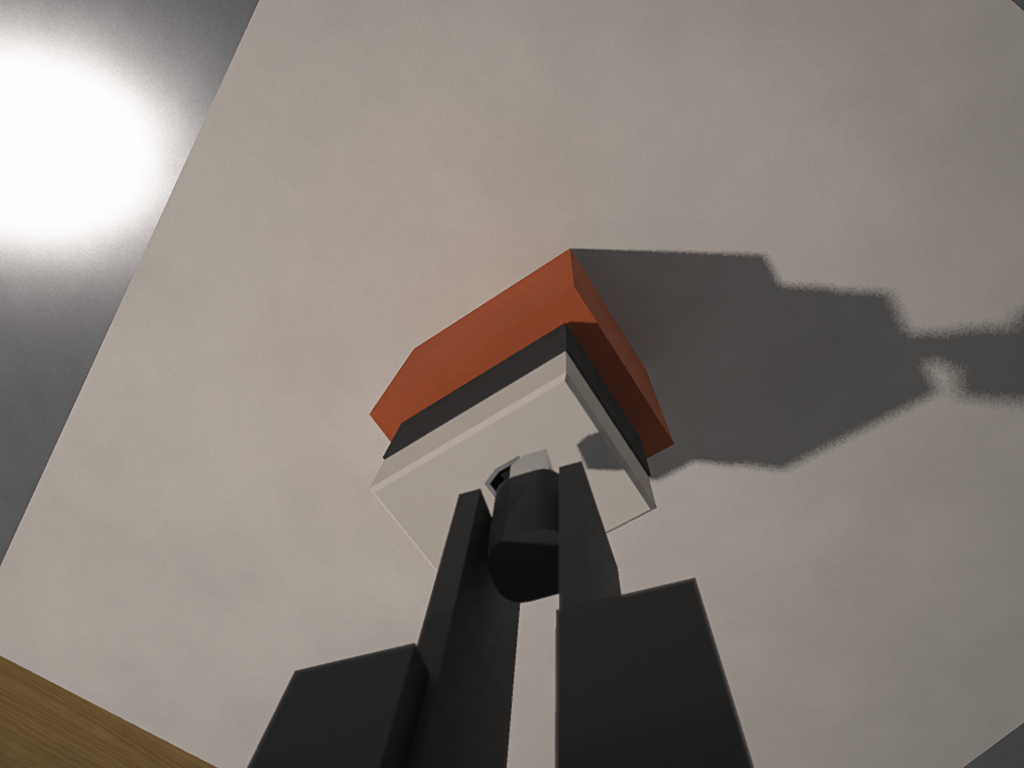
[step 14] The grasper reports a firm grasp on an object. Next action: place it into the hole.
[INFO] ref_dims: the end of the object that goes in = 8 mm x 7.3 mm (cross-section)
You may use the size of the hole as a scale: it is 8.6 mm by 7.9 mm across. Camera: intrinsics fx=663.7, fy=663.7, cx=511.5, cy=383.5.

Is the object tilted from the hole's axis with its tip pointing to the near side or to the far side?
far side

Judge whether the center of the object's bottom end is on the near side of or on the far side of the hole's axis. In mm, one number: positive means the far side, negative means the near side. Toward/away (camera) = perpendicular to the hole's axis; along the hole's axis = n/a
-9.3

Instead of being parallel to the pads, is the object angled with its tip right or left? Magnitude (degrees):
left, 3 degrees

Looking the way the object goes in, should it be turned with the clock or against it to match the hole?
Against it

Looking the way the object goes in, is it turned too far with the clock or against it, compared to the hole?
With it

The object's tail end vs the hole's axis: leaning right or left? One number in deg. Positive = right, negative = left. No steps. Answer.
1

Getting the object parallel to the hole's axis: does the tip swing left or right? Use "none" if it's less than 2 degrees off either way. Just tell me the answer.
none

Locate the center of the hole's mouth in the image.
(513, 485)

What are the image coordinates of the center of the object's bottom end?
(534, 472)

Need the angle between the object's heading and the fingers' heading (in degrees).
6 degrees

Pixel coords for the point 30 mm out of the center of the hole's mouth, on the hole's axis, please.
(501, 575)

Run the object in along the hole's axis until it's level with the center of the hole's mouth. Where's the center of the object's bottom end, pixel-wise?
(536, 447)
